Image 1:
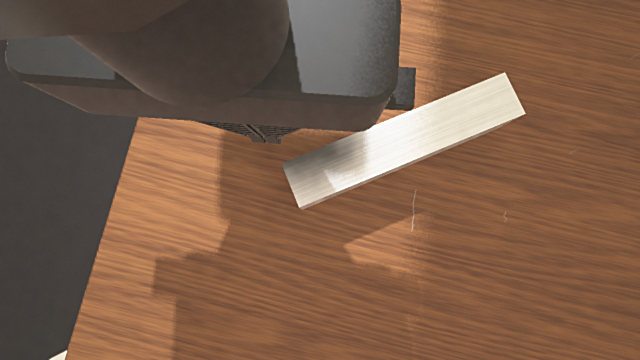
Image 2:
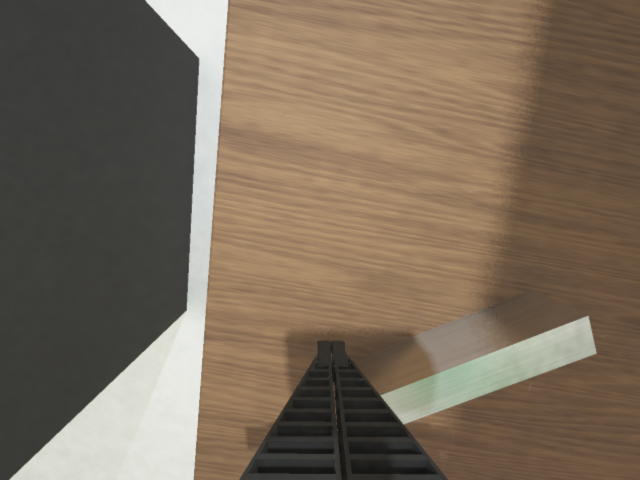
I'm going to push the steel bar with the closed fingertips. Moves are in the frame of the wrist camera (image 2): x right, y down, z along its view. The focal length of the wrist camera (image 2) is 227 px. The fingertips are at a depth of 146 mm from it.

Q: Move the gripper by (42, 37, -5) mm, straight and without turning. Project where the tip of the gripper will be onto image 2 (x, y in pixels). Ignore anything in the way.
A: (398, 412)

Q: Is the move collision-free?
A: No
